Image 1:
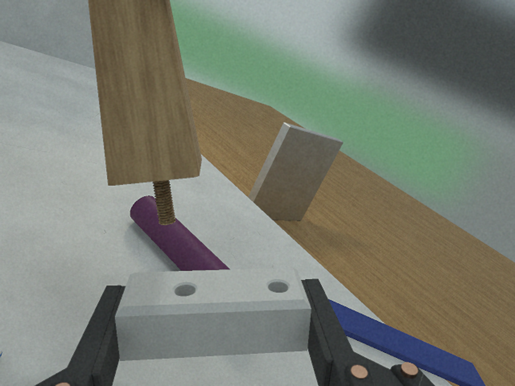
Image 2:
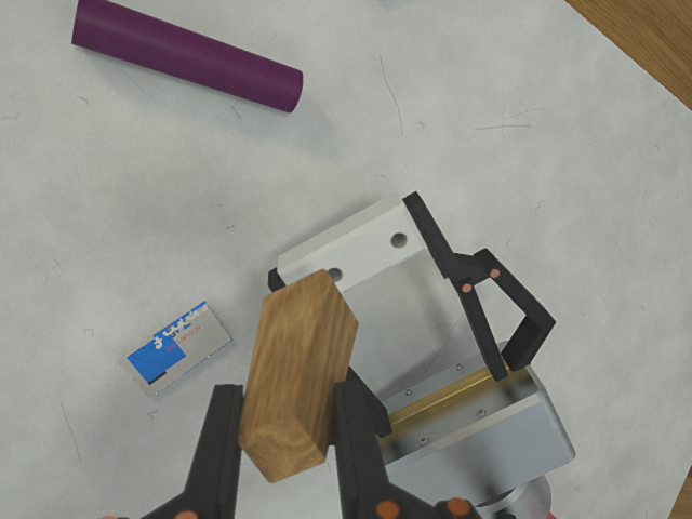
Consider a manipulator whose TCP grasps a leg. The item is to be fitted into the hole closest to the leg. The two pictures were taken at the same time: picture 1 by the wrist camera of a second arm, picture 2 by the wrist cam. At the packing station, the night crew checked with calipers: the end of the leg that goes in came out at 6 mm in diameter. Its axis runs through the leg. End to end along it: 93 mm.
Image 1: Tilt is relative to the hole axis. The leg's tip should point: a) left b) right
a

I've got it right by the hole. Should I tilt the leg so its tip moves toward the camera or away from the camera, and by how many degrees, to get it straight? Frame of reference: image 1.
Tip away from the camera, 5°

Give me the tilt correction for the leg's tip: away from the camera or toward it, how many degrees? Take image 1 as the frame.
Away from the camera, 5°

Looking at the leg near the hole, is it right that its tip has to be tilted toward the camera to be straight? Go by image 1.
No

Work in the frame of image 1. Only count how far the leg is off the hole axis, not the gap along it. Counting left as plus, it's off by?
5.0 mm

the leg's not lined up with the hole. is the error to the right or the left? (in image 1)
to the left

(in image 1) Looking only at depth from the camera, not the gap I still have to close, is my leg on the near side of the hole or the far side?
It's on the far side.

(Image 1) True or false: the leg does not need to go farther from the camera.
True
